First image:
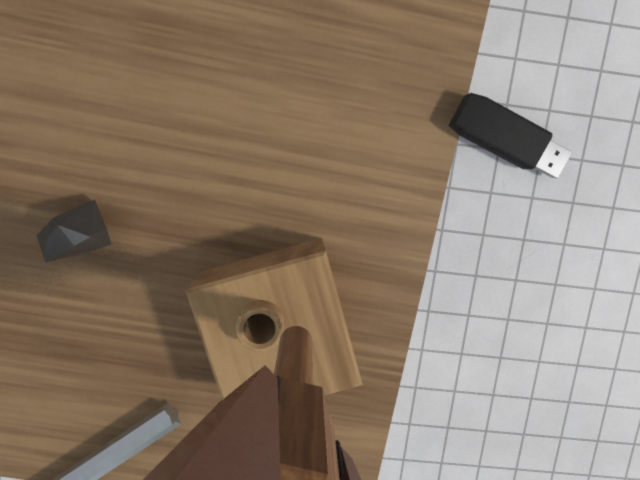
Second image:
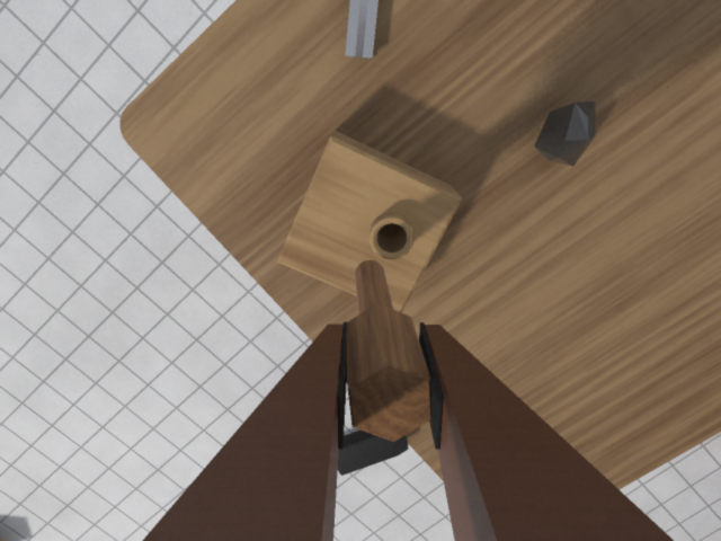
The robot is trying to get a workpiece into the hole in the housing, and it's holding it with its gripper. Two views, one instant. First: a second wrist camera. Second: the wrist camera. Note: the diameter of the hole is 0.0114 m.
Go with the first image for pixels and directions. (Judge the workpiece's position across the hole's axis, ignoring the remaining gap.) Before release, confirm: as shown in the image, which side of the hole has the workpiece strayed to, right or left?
Right
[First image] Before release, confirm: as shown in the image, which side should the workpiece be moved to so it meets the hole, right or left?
Left
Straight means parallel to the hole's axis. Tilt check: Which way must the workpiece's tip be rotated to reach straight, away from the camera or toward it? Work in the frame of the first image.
The tip must be rotated 2.1° toward the camera.
